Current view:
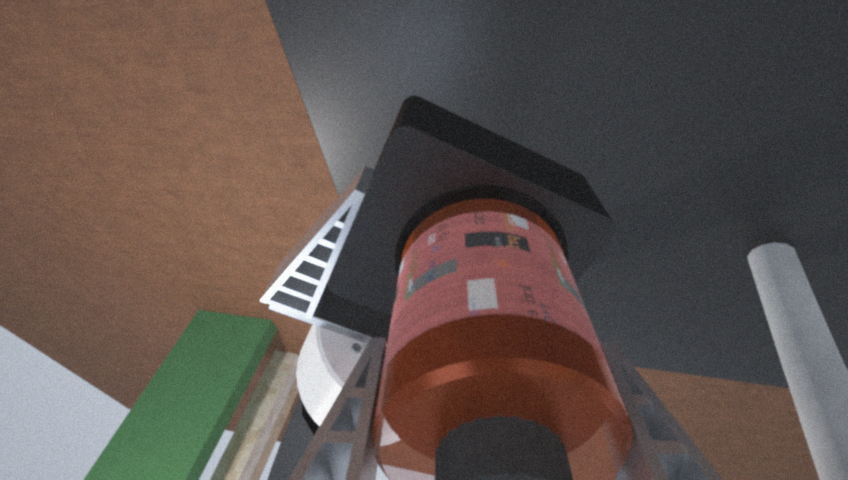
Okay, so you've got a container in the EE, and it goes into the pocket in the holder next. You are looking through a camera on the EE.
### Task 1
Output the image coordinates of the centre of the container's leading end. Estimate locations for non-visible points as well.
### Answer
(480, 267)
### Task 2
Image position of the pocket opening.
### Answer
(480, 263)
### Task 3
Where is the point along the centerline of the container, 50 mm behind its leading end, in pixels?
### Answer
(491, 377)
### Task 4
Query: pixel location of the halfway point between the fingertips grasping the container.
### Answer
(490, 359)
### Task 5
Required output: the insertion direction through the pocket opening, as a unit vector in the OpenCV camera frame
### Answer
[0.04, -0.51, 0.86]
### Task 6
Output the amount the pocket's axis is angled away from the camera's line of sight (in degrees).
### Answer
34.6°
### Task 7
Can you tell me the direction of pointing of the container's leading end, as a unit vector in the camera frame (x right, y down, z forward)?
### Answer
[0.04, -0.51, 0.86]
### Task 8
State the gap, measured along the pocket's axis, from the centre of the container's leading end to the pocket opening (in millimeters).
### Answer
2 mm
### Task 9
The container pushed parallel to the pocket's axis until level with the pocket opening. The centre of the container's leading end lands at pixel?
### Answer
(480, 264)
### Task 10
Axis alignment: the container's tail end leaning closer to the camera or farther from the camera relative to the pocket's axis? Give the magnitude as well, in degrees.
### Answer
0.0°
